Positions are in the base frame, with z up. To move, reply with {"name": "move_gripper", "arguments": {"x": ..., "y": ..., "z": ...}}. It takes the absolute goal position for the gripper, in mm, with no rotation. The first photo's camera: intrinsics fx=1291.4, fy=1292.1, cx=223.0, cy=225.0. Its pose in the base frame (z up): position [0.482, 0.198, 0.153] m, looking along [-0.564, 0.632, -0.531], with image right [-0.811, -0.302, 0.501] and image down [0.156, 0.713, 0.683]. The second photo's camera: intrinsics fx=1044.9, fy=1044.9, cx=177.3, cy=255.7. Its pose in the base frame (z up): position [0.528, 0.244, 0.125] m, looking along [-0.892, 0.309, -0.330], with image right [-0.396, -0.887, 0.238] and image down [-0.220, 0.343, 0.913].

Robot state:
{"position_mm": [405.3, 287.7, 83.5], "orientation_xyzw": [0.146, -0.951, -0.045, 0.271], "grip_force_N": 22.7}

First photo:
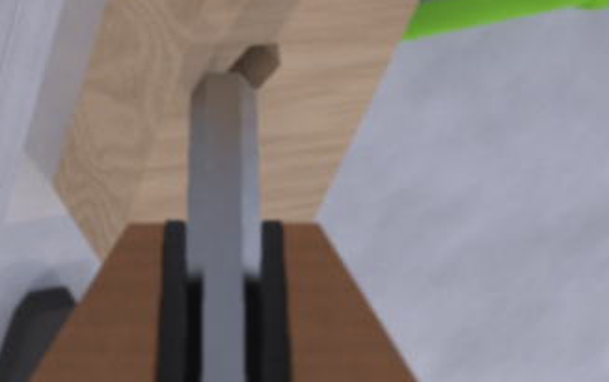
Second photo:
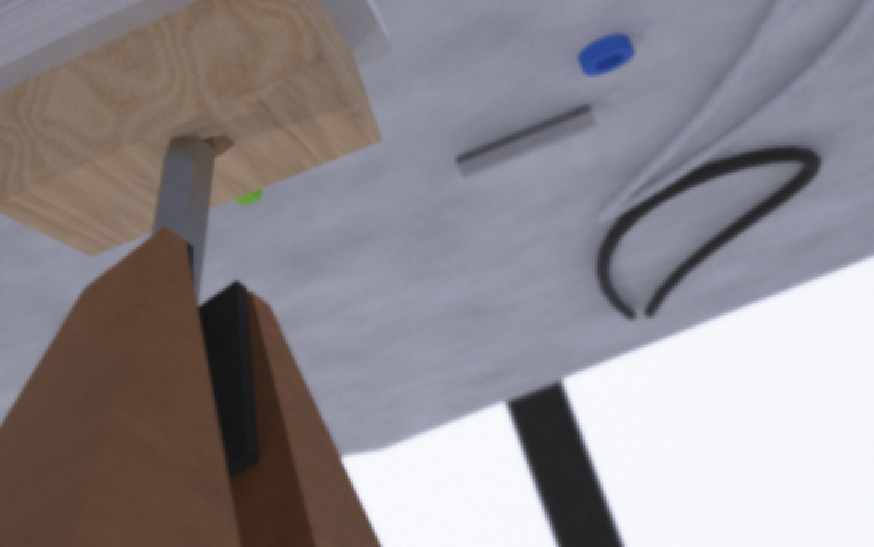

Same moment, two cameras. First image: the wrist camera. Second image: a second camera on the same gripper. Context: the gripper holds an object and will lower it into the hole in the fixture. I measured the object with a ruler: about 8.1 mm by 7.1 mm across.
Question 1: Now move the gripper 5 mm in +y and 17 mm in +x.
{"name": "move_gripper", "arguments": {"x": 422.3, "y": 292.7, "z": 83.5}}
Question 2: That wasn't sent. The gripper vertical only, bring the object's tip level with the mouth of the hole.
{"name": "move_gripper", "arguments": {"x": 405.3, "y": 287.7, "z": 81.6}}
